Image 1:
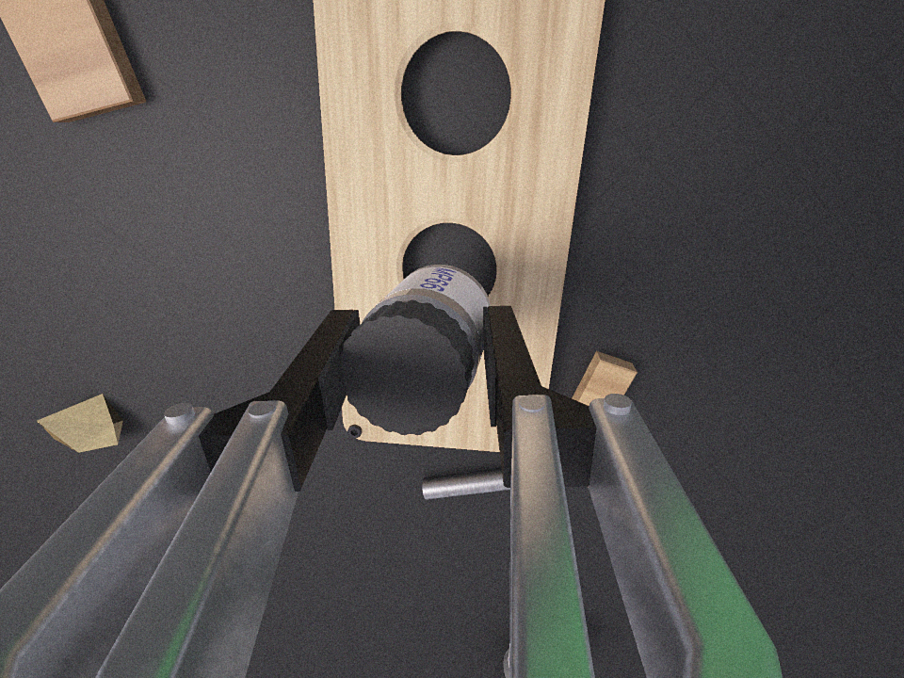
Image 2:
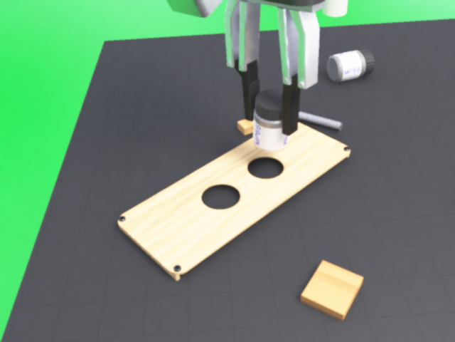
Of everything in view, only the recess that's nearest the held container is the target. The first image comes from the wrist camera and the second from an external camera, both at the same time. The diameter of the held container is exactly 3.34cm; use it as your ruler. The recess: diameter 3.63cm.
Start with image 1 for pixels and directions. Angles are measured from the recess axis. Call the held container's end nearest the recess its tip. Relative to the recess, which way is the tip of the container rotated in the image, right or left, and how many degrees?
Right, 6 degrees
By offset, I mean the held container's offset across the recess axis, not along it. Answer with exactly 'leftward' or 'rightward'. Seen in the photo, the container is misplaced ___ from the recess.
rightward
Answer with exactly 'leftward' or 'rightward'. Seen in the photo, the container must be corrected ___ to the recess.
leftward
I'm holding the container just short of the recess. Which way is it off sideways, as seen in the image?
Right.
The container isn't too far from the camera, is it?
Yes, it is.
